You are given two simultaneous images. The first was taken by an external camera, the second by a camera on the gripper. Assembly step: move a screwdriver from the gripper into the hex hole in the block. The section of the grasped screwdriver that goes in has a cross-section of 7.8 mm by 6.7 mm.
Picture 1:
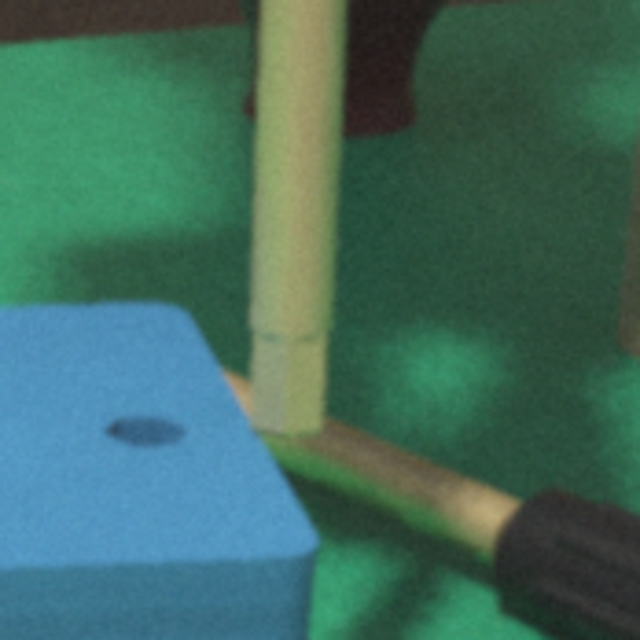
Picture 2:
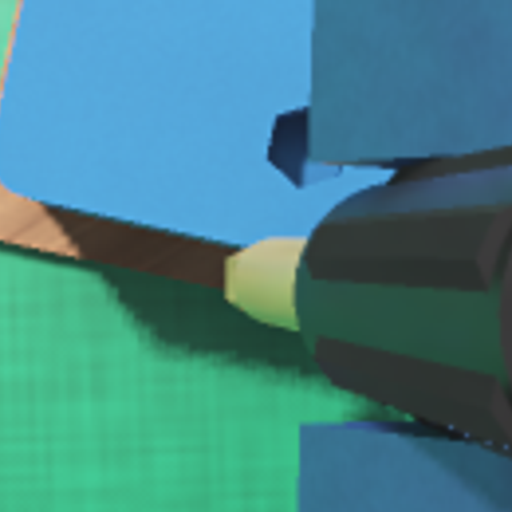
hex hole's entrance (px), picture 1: [146, 431]
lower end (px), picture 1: [287, 428]
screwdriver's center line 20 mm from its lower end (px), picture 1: [295, 220]
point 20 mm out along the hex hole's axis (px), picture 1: [158, 230]
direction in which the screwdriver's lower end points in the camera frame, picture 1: [0.01, 0.91, 0.41]
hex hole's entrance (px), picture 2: [308, 145]
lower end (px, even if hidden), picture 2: [260, 280]
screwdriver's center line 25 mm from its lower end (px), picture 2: [301, 283]
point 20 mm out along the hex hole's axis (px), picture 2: [315, 131]
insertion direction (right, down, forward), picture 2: [-0.05, -0.01, 1.00]
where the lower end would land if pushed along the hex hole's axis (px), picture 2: [260, 280]
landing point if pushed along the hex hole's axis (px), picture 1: [286, 433]
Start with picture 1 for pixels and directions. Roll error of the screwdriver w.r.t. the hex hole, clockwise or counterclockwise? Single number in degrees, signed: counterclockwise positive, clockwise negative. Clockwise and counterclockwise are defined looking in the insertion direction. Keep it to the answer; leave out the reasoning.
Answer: 11
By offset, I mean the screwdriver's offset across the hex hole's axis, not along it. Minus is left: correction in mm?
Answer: -14 mm
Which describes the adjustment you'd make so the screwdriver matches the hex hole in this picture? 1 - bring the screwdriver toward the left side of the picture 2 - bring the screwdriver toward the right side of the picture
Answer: 1
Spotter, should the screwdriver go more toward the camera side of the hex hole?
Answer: Yes
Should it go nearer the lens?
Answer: Yes
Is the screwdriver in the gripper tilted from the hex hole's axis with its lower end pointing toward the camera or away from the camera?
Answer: toward
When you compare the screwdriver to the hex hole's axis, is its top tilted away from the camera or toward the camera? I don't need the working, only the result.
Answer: away
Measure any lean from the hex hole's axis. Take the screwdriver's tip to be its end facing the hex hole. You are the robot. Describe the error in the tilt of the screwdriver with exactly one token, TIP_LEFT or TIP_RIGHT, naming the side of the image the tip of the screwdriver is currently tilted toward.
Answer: TIP_RIGHT
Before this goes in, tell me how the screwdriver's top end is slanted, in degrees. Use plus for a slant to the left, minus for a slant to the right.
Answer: +3°
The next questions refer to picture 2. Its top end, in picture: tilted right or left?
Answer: right
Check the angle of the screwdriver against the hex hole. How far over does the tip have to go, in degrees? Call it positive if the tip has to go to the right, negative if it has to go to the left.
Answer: +7°
